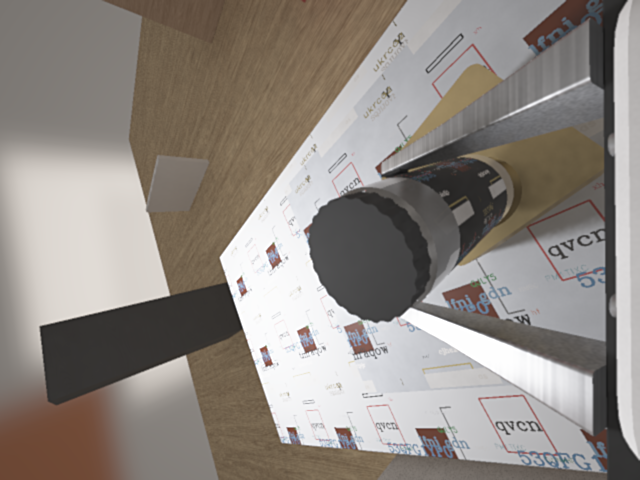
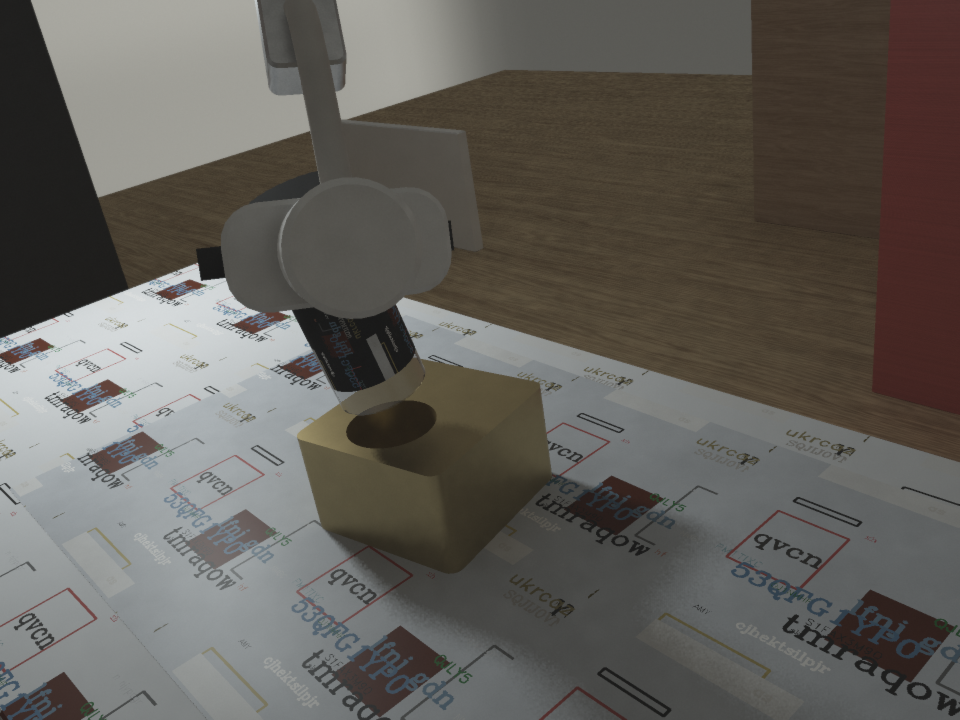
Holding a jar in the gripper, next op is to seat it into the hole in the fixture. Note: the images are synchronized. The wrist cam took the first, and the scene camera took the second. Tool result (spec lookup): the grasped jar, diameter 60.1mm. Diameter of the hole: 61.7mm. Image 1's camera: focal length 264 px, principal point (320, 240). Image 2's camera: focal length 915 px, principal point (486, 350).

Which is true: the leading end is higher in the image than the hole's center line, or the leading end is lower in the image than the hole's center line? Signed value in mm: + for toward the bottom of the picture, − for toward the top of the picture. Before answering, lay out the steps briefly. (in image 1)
Leading end at (467, 194), hole at (477, 194)
Gap along the axis ≈ 26.4 mm
Pushed straight in, it lands at (477, 194)
Its miss has a component of 0.1 px toward the top of the picture
Scale that way ≈ 1.2 px/mm
Offset = 0.1 / 1.2 = 0.1 mm
So: -0.1
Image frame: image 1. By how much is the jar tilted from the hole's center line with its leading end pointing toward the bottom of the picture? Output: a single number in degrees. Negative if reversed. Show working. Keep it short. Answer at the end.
Leading end at (467, 194)
50 mm back along its center line: (441, 209)
If it were straight, that would be at (441, 194)
The difference has a component of 15.9 px toward the bottom of the picture
At about 1.55 px/mm, that's 15.9 / 1.55 = 10.3 mm
Its rear end leans asin(10.3 / 50) = 12° that way, so its leading end points toward the top of the picture
So: -12
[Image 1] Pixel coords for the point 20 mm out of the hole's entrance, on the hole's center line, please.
(469, 194)
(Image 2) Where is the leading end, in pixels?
(384, 389)
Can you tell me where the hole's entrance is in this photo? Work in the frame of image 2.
(391, 423)
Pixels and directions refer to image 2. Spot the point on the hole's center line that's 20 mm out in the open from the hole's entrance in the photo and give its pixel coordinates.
(385, 397)
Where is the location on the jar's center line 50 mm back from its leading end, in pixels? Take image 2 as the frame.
(353, 325)
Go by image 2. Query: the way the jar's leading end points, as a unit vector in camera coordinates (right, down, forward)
[0.34, 0.83, 0.45]
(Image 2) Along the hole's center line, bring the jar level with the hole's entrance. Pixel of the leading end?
(391, 423)
